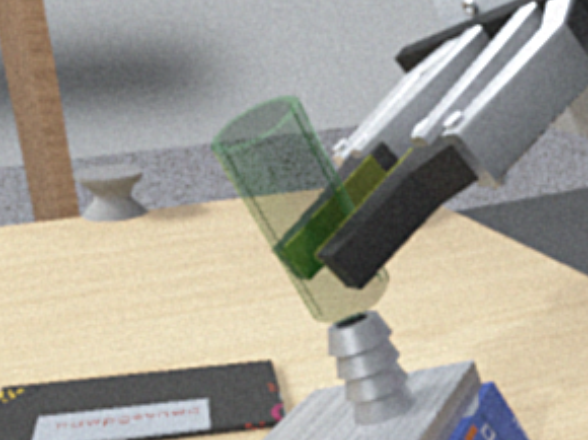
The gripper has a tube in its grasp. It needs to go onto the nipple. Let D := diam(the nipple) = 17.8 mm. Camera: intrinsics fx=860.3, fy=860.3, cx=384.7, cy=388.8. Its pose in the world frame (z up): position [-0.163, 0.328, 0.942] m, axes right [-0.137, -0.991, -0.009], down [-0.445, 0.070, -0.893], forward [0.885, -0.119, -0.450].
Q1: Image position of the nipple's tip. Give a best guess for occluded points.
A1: [352, 320]
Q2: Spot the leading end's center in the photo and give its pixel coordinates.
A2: [350, 295]
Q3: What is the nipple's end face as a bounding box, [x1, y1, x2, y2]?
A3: [326, 310, 377, 332]
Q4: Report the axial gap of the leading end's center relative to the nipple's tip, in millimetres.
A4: 5.8 mm
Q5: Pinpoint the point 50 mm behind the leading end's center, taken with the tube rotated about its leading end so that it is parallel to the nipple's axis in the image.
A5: [278, 100]
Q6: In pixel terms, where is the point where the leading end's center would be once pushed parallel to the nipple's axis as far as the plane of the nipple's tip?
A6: [357, 315]
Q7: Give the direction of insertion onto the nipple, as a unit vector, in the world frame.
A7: [-0.16, -0.30, -0.94]
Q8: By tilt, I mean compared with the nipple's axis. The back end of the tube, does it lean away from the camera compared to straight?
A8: No
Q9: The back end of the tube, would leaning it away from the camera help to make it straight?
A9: Yes
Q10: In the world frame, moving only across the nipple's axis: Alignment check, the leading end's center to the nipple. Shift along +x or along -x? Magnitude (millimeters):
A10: Can't tell exactly from this view: probably between 5.0 mm -x and 5.0 mm +x. I'd look again from closer, or from another side.
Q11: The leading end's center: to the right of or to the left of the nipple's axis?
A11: Right
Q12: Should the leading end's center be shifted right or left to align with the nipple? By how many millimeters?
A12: Left, 1.8 mm
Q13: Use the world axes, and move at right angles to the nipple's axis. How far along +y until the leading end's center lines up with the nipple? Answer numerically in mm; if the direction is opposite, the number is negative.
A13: 1.8
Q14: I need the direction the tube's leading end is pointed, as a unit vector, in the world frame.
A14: [0.16, -0.42, -0.89]
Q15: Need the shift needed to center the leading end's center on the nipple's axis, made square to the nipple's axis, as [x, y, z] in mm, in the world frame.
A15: [-3.2, 1.8, 0.0]
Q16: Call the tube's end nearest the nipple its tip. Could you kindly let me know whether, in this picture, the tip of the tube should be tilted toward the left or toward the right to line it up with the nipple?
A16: The tip should be tilted toward the left.
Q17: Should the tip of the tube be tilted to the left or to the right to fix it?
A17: The tip should be tilted to the left.
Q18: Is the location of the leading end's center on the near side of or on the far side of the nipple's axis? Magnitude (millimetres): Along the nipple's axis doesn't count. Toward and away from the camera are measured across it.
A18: Hard to tell from this view: probably between 0.0 mm and 10.0 mm to the far side. A closer look or another angle would help.
